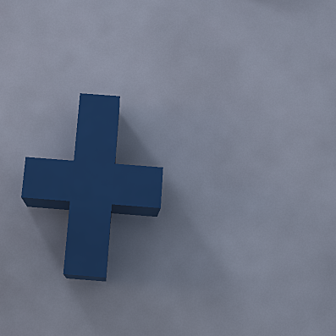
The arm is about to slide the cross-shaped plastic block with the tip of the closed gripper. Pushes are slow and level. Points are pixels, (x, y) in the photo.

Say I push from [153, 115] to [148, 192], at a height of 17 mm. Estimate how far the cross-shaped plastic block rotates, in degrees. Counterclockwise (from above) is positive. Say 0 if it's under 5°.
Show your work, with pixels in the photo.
In the photo, it goes mostly down.
The center of mass is at [93, 187].
The push's line passes right of the center of mass.
Pushing down, right of the center of mass, turns it clockwise.
Answer: -20
